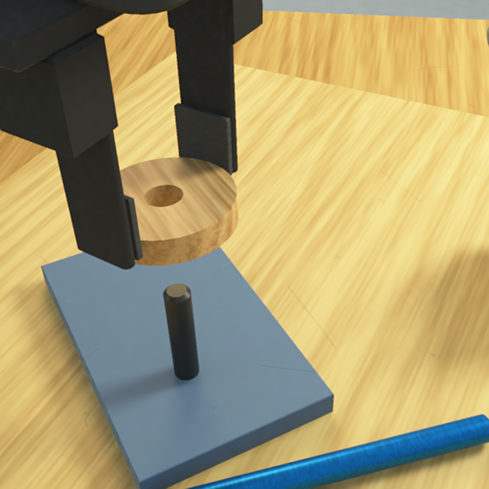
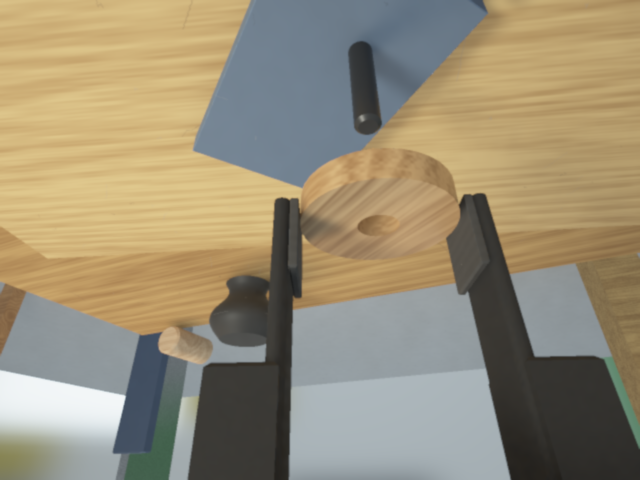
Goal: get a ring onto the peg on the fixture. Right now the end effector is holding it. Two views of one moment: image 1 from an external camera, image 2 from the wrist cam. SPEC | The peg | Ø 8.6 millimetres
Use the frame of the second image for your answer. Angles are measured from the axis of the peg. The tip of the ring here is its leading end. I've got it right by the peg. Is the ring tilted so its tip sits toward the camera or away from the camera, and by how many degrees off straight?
Tip toward the camera, 2°
